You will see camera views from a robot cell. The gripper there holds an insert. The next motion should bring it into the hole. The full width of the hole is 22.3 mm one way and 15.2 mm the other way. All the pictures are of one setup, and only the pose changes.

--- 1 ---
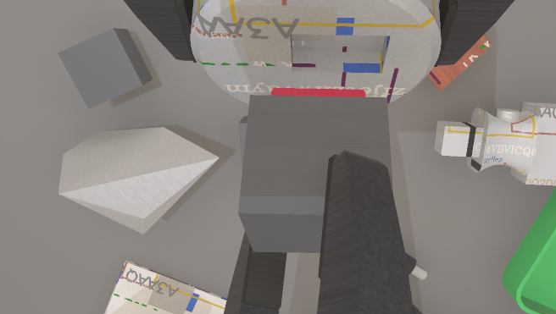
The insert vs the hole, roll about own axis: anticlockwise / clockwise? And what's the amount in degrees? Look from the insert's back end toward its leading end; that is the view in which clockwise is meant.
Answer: 0 deg

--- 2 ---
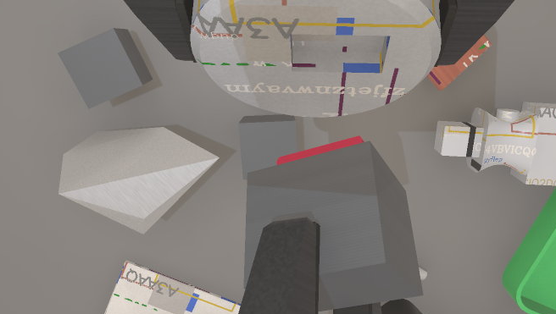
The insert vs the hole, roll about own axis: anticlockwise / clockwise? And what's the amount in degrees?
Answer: 24 deg anticlockwise
